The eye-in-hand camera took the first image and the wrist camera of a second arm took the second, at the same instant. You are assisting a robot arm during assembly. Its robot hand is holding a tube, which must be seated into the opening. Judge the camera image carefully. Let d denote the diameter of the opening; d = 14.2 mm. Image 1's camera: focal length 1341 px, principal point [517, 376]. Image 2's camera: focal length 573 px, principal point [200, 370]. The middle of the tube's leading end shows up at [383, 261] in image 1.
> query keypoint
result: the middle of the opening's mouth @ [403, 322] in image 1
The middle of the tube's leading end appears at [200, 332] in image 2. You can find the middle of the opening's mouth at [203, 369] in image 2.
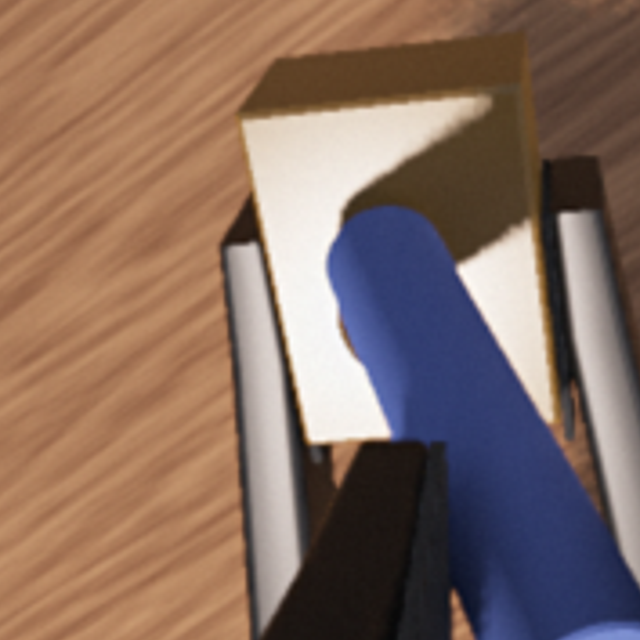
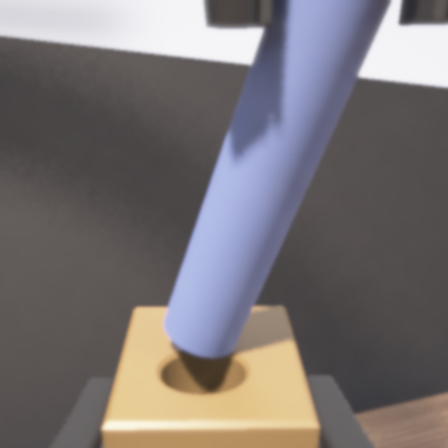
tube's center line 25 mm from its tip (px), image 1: [445, 386]
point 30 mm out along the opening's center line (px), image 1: [370, 458]
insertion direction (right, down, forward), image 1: [0.03, -0.47, 0.88]
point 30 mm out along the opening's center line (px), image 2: [200, 180]
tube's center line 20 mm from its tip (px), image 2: [240, 231]
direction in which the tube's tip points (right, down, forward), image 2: [-0.31, 0.73, 0.61]
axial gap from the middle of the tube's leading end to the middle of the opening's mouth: 2.5 mm
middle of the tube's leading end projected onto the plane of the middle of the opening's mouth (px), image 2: [200, 344]
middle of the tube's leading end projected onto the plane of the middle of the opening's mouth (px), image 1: [386, 252]
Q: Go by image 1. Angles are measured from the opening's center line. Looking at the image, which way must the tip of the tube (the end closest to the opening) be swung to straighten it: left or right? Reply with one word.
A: right
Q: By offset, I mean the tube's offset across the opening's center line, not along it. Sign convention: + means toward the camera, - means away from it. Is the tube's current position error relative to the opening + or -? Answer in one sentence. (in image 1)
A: The error is +.
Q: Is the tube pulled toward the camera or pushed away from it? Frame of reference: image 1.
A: pulled
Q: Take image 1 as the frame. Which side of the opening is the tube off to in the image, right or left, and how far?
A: Left, 3.9 mm
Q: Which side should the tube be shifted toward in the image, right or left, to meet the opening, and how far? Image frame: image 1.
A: Right, 3.9 mm
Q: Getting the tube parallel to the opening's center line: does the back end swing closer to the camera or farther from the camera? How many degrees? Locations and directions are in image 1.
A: 1° closer
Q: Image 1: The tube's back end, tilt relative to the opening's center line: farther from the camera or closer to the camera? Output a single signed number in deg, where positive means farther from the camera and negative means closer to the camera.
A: 1
